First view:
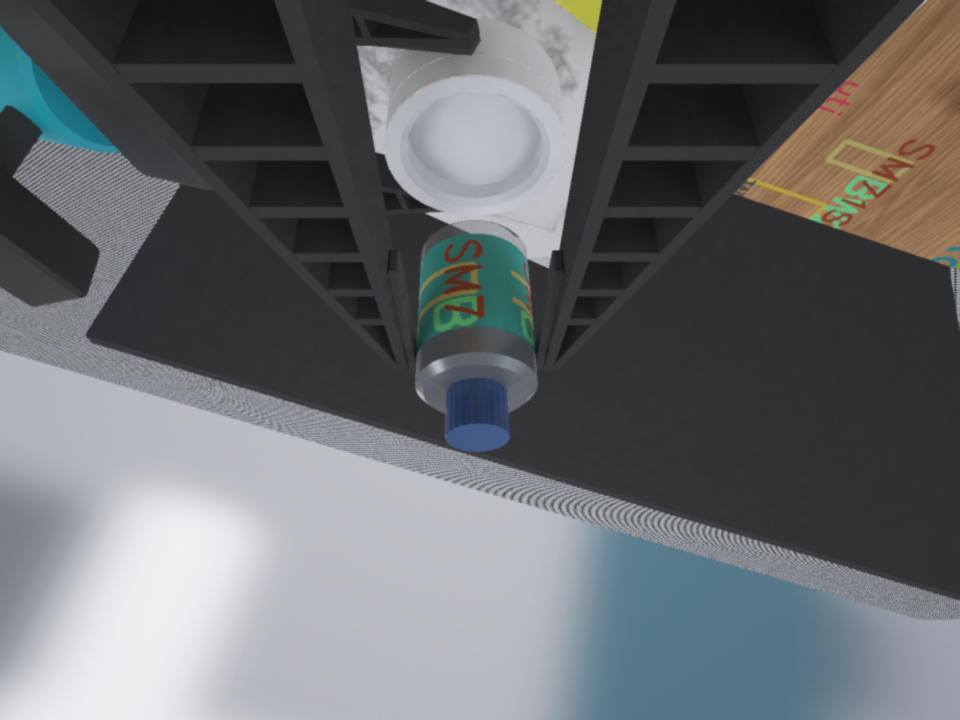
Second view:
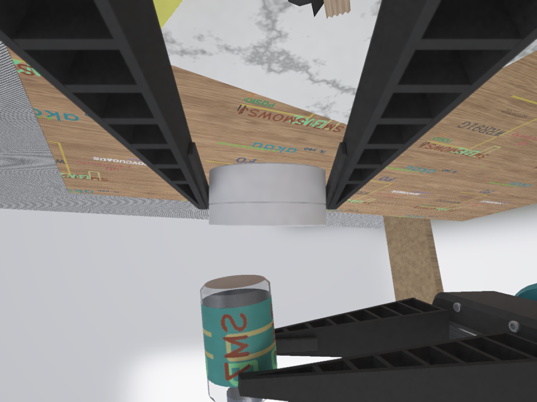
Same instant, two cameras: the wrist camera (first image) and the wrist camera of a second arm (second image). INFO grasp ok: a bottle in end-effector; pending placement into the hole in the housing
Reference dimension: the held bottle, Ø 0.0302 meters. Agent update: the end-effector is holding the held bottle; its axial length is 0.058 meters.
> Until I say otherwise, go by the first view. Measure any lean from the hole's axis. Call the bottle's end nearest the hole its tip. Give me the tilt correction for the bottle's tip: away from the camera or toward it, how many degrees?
Toward the camera, 5°

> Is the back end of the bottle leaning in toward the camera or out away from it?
toward

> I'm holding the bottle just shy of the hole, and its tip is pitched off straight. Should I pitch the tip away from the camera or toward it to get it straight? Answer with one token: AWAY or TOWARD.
TOWARD

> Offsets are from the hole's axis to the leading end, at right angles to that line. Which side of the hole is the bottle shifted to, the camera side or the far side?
The far side, 14.3 mm.
